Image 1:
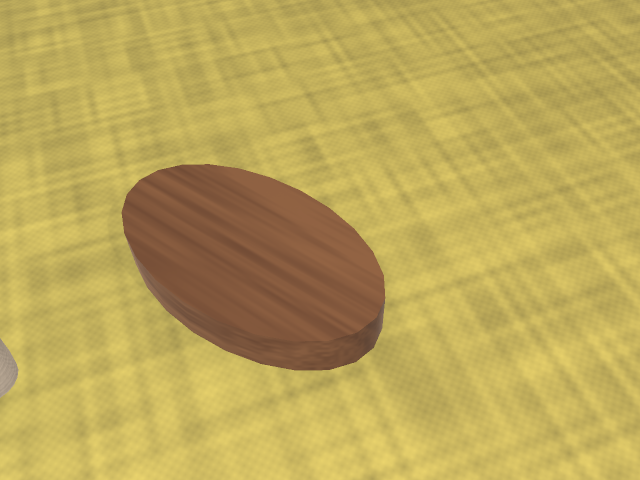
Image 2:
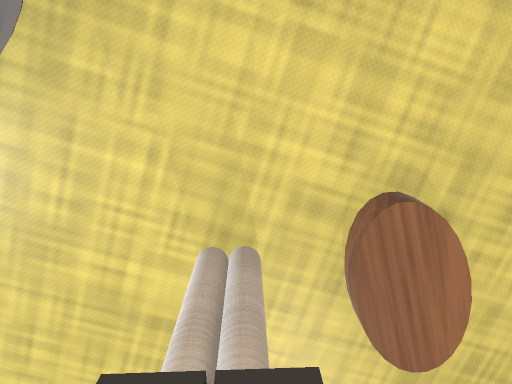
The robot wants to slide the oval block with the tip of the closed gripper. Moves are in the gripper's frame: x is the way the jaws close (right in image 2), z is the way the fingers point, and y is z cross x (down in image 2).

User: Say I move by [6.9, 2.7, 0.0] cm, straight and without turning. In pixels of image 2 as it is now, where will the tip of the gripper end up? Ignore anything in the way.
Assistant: [379, 311]

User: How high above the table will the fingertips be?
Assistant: 0.6 cm

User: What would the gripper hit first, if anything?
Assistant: The oval block
